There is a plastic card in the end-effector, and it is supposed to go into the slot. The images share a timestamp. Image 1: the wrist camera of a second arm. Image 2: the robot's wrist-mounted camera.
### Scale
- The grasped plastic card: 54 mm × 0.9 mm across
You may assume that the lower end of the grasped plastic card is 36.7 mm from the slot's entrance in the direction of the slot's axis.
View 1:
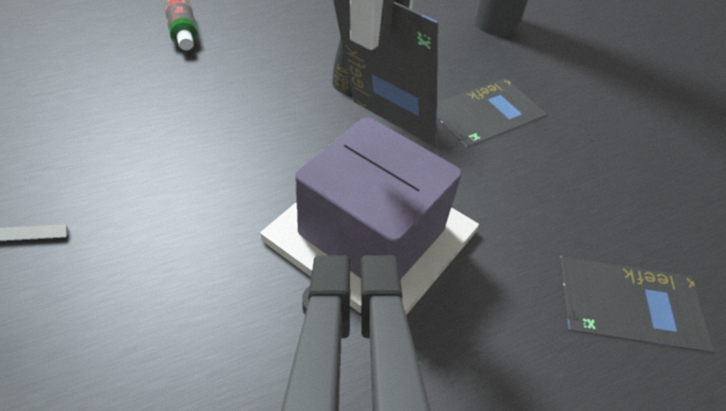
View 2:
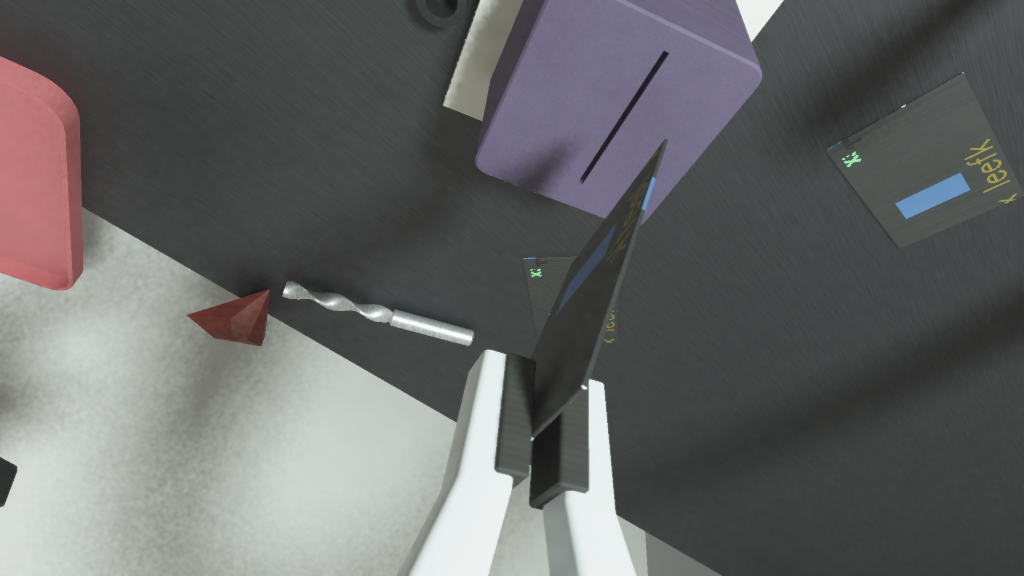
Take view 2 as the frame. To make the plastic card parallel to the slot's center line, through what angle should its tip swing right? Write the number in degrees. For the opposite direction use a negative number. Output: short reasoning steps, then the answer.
Tip at (614, 208)
50 mm back along its center line: (568, 323)
If it were straight, that would be at (620, 348)
The difference has a component of 49.5 px left
At about 4.21 px/mm, that's 49.5 / 4.21 = 11.8 mm
Its rear end leans asin(11.8 / 50) = 14° that way, so its tip points right
Answer: -14

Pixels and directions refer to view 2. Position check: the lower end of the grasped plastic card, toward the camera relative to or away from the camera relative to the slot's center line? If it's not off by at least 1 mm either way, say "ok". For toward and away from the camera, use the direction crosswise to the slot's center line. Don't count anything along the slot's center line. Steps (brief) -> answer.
View 2: tip at (614, 208), slot at (618, 124)
View 1: tip at (393, 123), slot at (380, 167)
Let g be the gap along the axis, d the offset away from view 2's camera, and s the offset to the right in view 2
s ≈ -2.7 mm
In view 2 it looks 23.7 mm out along the axis: 0.56 g + 0.83 d + 0.01 s = 23.7
In view 1 it looks 23.8 mm out along the axis: 0.7 g + 0.02 d + 0.71 s = 23.8
Solving: g = 36.6 mm, d = 3.9 mm
Answer: away

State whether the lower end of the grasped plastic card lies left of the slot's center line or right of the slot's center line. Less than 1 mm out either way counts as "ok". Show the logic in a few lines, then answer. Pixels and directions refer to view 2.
Tip at (614, 208), slot at (618, 124)
Gap along the axis ≈ 36.7 mm
Pushed straight in, it lands at (611, 135)
Its miss has a component of 8.2 px left
Scale that way ≈ 3.06 px/mm
Offset = 8.2 / 3.06 = 2.7 mm
Answer: left

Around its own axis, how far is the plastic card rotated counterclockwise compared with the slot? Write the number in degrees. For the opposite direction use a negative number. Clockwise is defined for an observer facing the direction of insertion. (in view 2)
0

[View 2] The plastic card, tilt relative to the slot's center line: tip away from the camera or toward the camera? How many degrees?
away, 9°
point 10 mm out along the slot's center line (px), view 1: (382, 155)
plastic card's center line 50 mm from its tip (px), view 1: (387, 59)
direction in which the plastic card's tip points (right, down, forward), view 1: [0.12, 0.46, 0.88]
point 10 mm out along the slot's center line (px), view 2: (619, 143)
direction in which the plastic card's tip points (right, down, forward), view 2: [0.34, -0.65, 0.68]
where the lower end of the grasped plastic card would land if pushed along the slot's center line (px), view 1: (386, 171)

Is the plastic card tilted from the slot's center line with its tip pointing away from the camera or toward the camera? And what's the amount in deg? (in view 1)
away, 14°

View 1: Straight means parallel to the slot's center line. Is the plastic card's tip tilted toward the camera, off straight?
No.

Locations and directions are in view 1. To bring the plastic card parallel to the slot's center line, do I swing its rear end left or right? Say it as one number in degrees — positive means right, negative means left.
+9

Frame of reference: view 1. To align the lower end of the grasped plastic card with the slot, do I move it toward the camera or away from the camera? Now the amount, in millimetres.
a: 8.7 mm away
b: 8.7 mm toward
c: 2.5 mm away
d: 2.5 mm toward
c

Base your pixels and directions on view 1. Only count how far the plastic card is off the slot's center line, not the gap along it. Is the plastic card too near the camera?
Yes
